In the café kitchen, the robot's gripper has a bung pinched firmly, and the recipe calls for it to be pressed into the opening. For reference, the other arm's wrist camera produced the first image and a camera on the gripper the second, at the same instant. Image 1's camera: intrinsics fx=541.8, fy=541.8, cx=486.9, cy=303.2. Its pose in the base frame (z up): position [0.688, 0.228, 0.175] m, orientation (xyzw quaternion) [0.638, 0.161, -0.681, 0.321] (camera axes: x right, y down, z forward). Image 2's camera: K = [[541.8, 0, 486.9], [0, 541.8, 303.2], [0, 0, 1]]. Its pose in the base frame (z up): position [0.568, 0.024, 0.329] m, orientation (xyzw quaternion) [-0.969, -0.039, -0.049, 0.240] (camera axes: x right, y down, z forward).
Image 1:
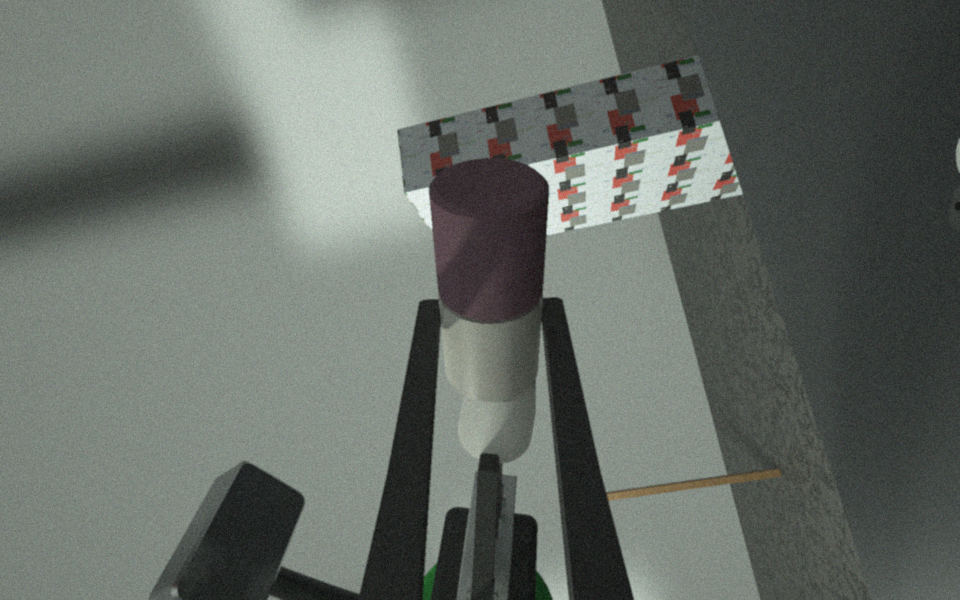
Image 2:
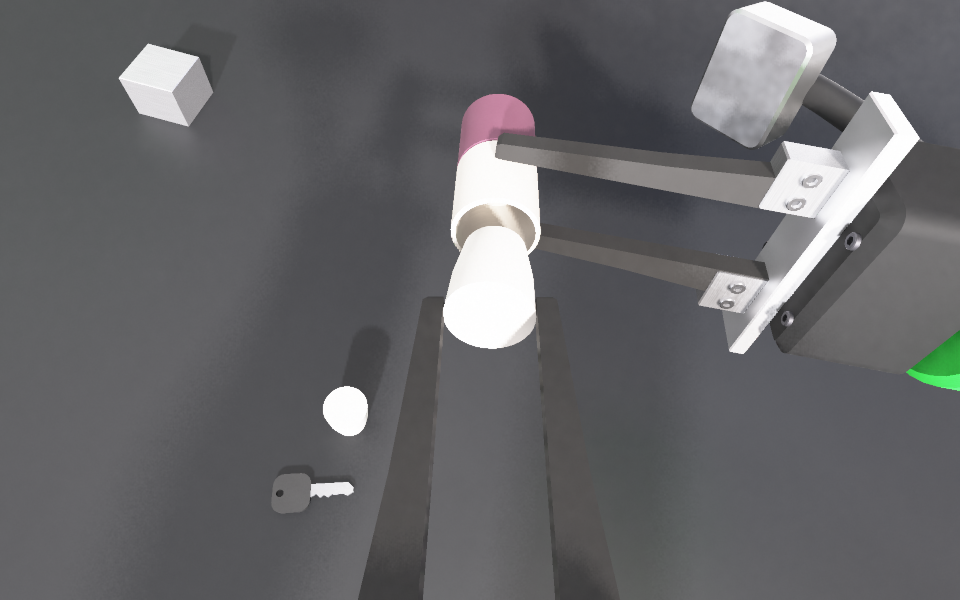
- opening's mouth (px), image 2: (495, 234)
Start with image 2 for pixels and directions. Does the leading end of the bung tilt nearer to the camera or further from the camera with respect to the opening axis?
further
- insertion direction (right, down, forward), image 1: [-0.02, -0.77, -0.64]
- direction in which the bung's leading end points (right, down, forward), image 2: [0.06, -0.68, 0.73]
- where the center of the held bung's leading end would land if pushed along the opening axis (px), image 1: (504, 367)
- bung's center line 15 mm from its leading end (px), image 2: (492, 285)
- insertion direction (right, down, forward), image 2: [0.03, -0.76, 0.65]
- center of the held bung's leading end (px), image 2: (494, 251)
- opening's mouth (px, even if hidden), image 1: (491, 366)
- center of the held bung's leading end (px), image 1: (504, 376)
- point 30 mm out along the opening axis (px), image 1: (492, 431)
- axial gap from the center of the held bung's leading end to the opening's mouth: 3.6 mm
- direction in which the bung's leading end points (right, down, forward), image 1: [0.09, -0.73, -0.68]
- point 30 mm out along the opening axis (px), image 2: (493, 313)
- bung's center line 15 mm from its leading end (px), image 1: (498, 407)
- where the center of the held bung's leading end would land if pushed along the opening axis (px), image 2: (495, 243)
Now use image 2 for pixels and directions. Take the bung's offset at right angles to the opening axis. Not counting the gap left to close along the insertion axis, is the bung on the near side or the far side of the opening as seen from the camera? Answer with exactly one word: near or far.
far
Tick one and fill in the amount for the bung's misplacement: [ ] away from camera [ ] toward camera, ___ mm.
Away from camera, 3.6 mm
